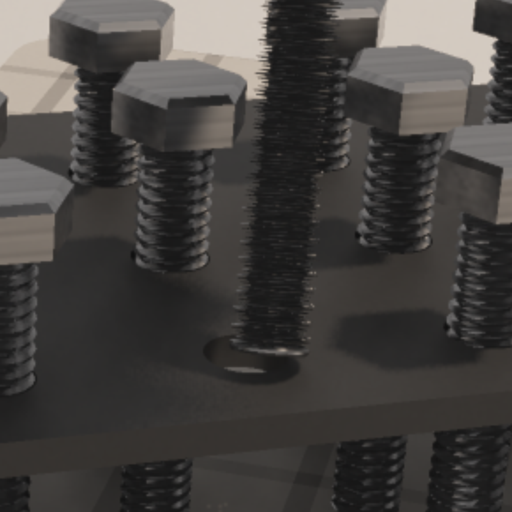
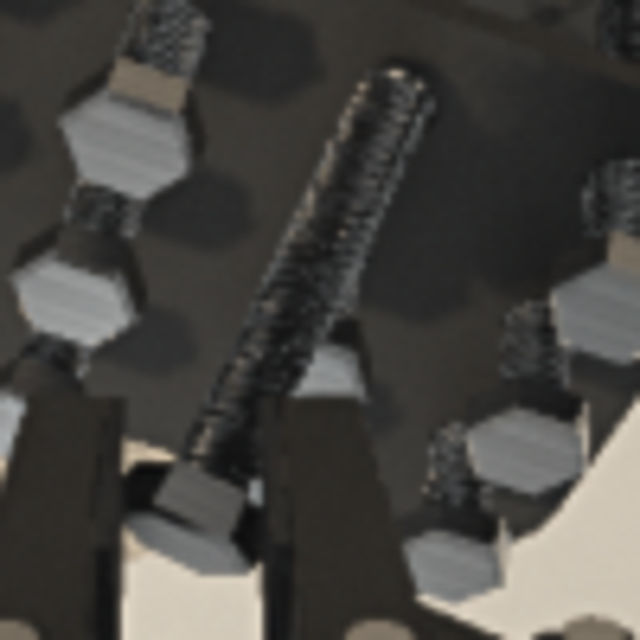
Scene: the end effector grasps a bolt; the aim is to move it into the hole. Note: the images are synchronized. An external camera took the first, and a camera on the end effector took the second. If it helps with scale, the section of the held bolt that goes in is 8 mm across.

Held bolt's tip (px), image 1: [269, 353]
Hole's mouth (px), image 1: [246, 353]
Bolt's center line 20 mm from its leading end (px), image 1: [289, 143]
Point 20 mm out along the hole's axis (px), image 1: [261, 160]
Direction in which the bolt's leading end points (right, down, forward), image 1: [-0.09, 0.99, 0.08]
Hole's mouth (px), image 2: [400, 106]
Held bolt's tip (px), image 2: [399, 90]
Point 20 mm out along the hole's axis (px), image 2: [374, 238]
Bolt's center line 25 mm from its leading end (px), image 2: [302, 291]
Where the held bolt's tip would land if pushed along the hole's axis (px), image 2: [401, 81]
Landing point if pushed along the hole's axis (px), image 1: [268, 366]
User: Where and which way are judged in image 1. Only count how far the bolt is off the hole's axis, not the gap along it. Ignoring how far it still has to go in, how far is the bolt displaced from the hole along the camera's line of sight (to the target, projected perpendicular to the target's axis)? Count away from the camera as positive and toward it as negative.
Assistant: -2.6 mm
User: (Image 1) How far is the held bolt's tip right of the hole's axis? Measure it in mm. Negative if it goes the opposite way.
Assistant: 2.2
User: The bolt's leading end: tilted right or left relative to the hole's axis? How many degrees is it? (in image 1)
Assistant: Left, 1°
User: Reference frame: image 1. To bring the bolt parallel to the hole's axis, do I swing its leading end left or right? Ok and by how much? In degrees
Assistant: Right, 1°
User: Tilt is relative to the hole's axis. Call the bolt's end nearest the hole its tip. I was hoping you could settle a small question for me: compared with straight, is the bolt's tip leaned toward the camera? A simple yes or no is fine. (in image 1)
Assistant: Yes
